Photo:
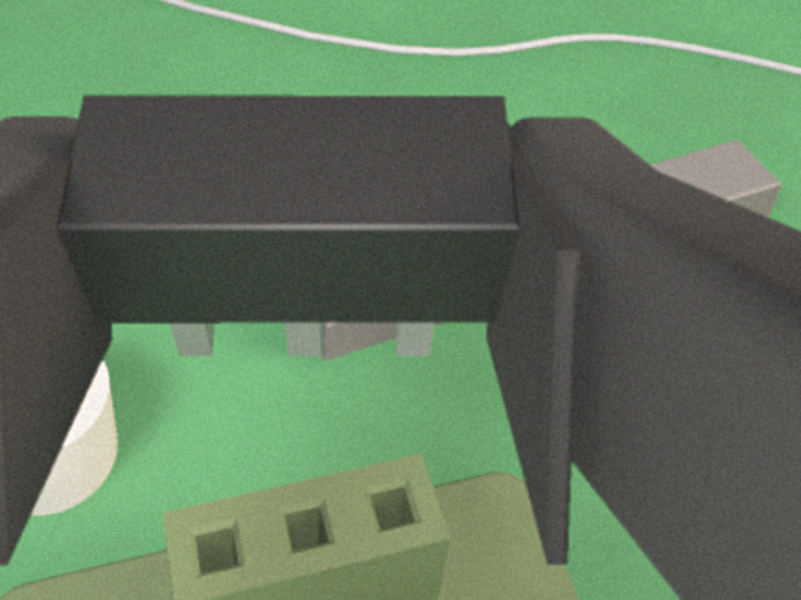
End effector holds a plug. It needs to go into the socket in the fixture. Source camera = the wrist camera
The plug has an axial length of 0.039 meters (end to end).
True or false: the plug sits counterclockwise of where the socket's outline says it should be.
False.
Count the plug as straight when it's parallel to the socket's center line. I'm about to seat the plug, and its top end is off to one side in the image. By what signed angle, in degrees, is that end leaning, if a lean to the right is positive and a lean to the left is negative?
-2°
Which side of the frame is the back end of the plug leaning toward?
Left
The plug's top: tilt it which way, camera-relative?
Away from the camera.
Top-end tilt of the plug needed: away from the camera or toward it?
The top end needs tilting 14° away from the camera.
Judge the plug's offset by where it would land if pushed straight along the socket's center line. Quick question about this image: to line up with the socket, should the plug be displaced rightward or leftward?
It should be displaced rightward.
